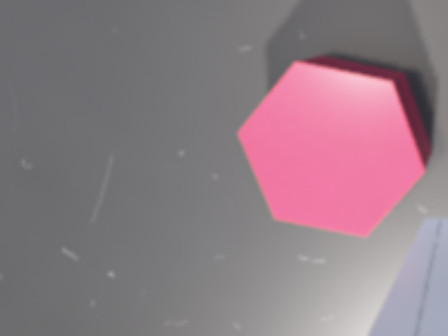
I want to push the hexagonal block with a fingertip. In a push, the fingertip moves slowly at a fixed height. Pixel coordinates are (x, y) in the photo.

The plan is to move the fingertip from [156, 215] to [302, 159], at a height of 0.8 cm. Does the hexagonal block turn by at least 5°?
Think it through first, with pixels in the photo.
In the photo, it goes mostly right.
The center of mass is at [341, 143].
The push's line passes through the center of mass.
Pushing right, through the center of mass, slides it with almost no turn.
Answer: No.
